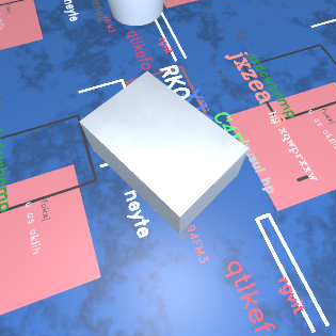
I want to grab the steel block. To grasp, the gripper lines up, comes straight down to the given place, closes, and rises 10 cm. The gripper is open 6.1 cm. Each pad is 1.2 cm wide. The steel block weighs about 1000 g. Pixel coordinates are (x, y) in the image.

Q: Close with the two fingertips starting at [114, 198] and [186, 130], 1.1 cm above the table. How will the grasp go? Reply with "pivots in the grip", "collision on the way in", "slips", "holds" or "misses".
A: collision on the way in
